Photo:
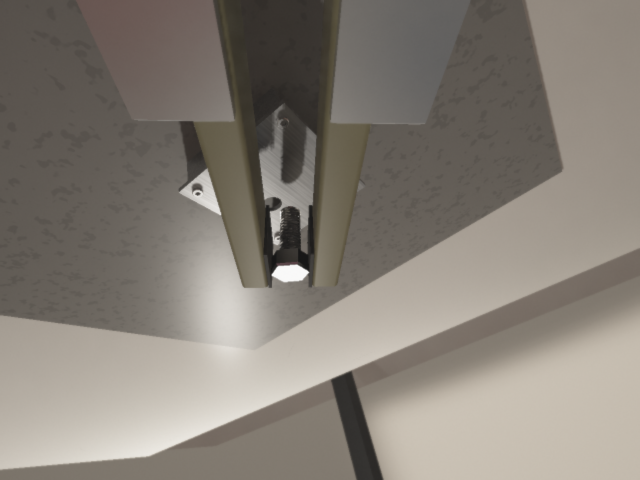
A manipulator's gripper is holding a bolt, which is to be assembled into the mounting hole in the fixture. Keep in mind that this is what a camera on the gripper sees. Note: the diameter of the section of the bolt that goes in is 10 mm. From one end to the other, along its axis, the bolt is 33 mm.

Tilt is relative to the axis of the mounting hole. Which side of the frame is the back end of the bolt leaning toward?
Left

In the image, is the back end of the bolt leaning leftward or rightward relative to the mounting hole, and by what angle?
Leftward, 12°

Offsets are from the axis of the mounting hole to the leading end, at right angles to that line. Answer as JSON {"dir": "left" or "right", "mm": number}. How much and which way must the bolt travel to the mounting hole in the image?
{"dir": "left", "mm": 7.8}

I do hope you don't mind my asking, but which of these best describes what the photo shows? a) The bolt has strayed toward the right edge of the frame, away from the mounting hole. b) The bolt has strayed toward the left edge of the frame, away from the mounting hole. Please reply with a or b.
a

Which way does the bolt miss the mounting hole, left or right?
right
